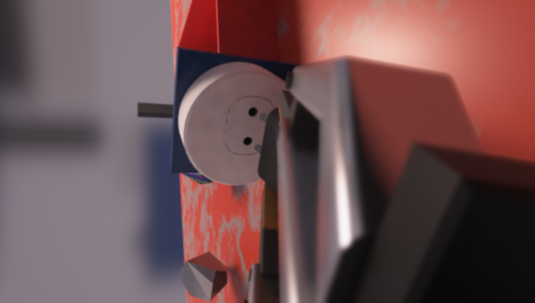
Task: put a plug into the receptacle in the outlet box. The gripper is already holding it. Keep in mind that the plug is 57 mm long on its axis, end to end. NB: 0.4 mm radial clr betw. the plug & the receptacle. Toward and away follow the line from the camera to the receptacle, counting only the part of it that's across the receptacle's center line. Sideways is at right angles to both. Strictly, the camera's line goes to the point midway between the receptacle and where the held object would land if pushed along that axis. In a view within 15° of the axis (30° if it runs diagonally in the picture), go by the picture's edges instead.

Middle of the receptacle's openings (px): (250, 126)
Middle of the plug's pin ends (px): (259, 131)
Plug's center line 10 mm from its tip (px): (268, 138)
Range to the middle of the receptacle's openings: 17.8 cm
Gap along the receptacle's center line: 9.4 mm
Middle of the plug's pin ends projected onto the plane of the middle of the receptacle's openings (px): (254, 125)
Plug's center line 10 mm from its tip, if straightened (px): (266, 139)
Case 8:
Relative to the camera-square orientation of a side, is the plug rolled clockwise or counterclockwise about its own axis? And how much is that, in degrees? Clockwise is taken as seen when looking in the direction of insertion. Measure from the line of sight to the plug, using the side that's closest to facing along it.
31° counterclockwise
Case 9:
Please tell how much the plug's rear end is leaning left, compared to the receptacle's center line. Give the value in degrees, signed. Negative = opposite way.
-8
